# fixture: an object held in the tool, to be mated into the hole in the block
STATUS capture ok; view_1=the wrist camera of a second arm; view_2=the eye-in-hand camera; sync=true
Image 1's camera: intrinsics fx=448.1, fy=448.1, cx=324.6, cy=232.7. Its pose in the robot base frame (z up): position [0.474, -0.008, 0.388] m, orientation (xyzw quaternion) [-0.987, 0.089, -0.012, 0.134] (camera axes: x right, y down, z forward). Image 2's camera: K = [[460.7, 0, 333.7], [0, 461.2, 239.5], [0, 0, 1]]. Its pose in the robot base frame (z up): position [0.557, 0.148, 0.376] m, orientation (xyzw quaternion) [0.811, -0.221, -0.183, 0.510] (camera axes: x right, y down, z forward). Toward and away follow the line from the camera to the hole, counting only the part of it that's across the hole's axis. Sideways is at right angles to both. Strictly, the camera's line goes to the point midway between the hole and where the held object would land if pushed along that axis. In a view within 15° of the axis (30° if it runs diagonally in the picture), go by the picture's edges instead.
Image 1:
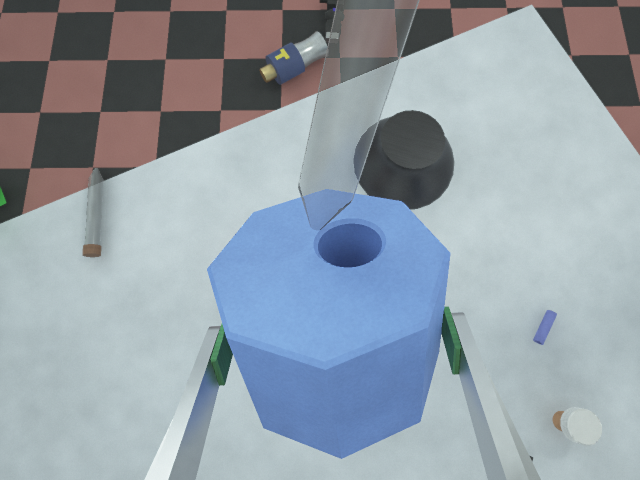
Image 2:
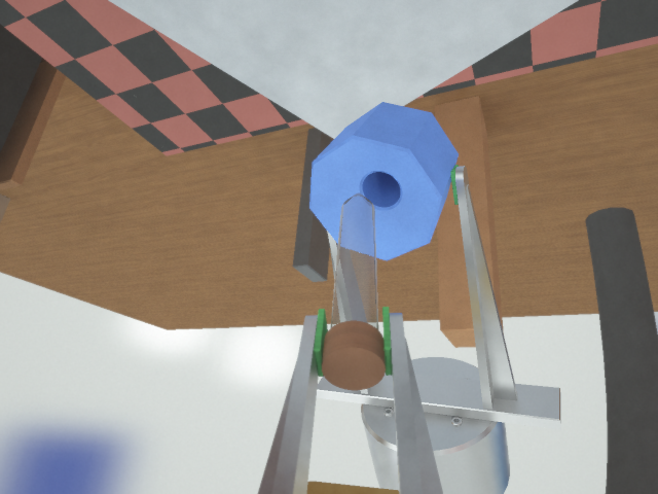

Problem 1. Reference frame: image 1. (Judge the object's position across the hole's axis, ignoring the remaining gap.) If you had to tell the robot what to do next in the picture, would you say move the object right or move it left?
I'd say move it right.

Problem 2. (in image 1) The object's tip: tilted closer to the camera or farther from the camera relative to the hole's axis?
Farther

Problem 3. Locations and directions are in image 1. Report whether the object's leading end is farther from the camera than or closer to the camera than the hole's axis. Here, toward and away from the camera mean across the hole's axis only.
Farther

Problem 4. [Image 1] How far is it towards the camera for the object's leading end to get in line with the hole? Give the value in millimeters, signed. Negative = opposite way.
1.4
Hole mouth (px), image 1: (349, 241)
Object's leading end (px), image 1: (316, 225)
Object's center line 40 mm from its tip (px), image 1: (362, 55)
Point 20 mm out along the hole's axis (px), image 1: (343, 168)
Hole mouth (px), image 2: (380, 191)
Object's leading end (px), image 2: (358, 196)
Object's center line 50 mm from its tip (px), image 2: (355, 280)
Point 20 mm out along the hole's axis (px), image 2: (363, 218)
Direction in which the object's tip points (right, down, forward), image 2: [0.06, -0.56, 0.83]
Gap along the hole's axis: 4.7 mm
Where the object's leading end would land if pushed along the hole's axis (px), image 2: (362, 190)
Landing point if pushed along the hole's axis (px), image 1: (318, 241)

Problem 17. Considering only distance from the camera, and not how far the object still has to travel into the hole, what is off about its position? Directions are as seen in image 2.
It is too far from the camera

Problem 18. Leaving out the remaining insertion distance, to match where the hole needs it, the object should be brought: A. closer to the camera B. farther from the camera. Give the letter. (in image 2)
A
